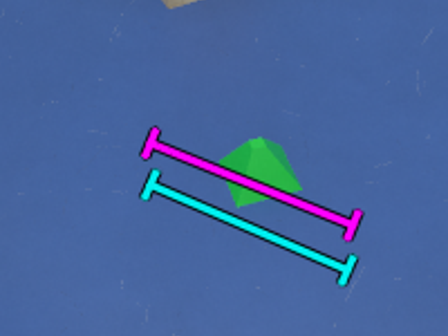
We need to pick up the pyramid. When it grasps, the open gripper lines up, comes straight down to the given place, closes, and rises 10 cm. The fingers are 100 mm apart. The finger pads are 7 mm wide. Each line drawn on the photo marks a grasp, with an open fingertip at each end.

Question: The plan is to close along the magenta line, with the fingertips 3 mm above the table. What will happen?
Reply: It slips out of the fingers as they lift.
